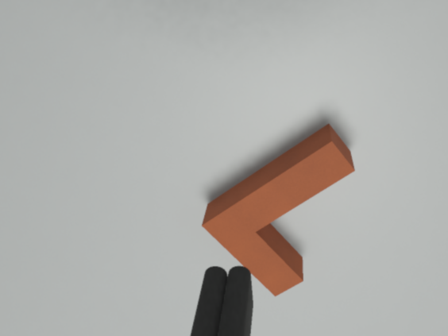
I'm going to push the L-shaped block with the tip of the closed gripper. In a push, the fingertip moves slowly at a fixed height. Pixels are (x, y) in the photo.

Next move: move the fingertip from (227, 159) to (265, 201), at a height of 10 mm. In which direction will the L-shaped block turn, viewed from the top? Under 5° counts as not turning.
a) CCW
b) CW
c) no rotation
c
